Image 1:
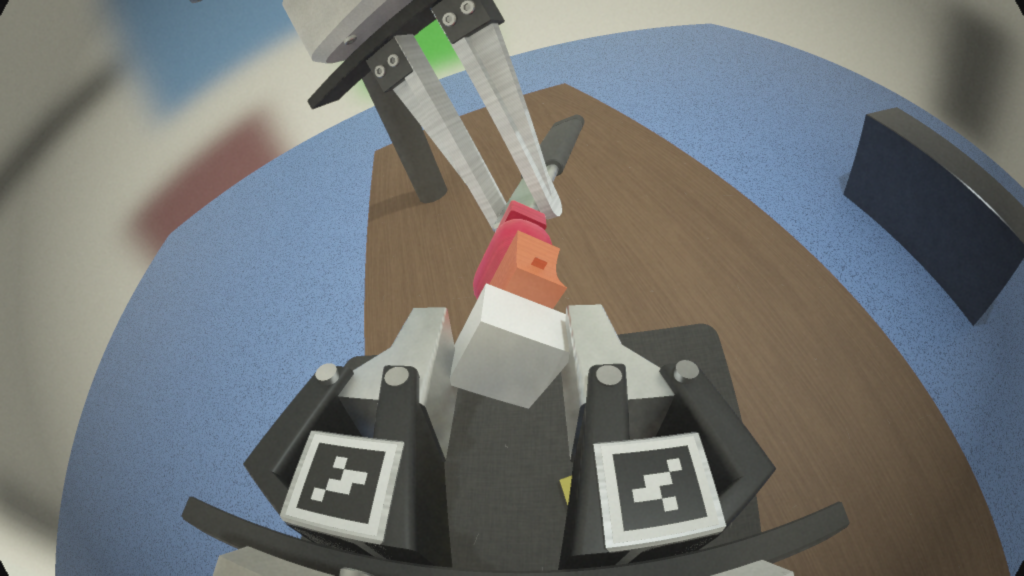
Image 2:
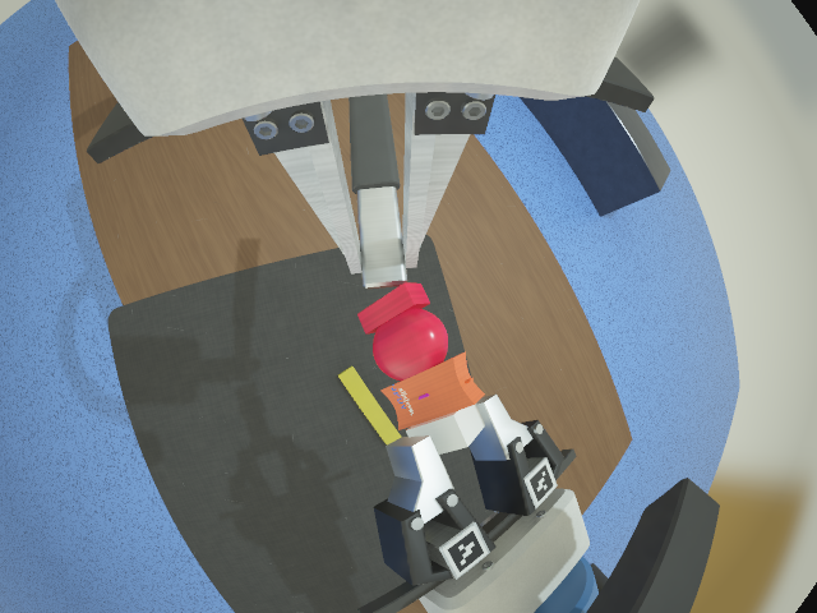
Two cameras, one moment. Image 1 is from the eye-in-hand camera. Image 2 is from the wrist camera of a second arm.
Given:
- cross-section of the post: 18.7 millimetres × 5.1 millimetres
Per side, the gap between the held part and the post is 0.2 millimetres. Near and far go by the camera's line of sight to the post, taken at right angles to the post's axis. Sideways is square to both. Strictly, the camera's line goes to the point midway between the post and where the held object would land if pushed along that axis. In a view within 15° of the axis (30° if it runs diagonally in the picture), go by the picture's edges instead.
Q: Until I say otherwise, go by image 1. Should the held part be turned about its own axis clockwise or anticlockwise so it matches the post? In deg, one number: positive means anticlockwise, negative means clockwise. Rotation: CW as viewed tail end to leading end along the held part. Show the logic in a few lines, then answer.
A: Across its leading end, its midline runs from (496, 230) to (529, 244)
Matched to the post, that would run from (504, 222) to (521, 251)
So it's rolled about 37° anticlockwise
So: -37
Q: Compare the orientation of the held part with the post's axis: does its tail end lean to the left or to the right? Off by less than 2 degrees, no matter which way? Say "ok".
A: Right
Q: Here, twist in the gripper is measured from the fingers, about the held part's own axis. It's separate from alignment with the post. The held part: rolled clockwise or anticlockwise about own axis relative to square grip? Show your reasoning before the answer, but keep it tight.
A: Across its leading end, its midline runs from (496, 230) to (529, 244)
Square in the fingers, that would run from (494, 237) to (531, 236)
So it's rolled about 27° clockwise
So: Clockwise
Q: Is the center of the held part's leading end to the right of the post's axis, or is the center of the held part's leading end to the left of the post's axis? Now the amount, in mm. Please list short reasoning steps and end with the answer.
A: Leading end at (512, 237), post at (511, 226)
Gap along the axis ≈ 4.7 mm
Pushed straight on, it lands at (516, 230)
Its miss has a component of 5.9 px to the right
Scale that way ≈ 2.64 px/mm
Offset = 5.9 / 2.64 = 2.2 mm
So: 2.2 mm right
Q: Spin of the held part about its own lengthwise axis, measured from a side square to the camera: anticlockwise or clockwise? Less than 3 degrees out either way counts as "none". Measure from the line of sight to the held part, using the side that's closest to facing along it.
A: Clockwise
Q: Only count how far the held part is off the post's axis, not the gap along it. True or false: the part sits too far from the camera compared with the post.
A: True
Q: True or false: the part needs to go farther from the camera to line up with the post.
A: False
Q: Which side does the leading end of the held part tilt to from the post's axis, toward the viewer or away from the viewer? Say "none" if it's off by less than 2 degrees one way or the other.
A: Away
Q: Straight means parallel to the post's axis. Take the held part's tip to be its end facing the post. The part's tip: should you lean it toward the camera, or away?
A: toward
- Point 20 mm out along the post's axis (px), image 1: (494, 258)
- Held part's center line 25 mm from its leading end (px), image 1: (511, 274)
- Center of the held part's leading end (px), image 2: (388, 298)
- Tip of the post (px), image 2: (385, 286)
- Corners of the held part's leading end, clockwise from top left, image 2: (356, 314), (404, 282), (421, 283), (375, 312)
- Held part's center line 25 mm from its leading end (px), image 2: (413, 354)
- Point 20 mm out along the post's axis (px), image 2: (390, 334)
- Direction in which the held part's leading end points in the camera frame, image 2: [-0.41, -0.89, 0.21]
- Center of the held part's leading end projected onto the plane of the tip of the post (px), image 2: (387, 288)
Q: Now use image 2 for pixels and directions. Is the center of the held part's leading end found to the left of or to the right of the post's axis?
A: Right
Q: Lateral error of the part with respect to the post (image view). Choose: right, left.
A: Right
